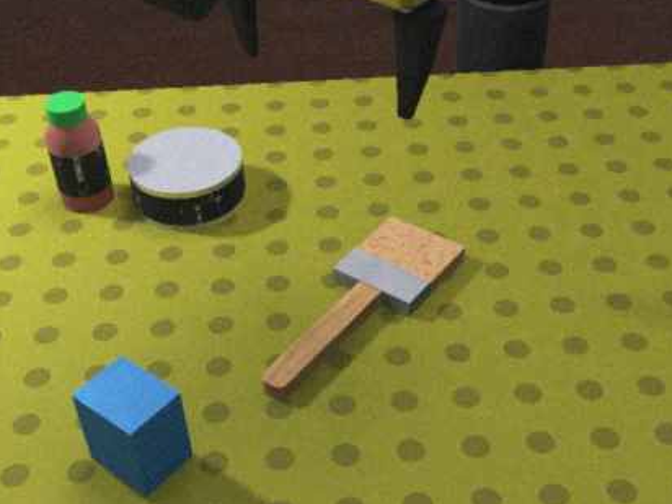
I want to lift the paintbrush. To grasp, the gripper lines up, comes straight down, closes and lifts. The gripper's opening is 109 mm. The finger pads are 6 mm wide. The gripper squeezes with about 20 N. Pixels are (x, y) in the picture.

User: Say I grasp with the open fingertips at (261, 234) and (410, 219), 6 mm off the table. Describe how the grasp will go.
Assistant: A finger catches its edge, and pushes it aside.
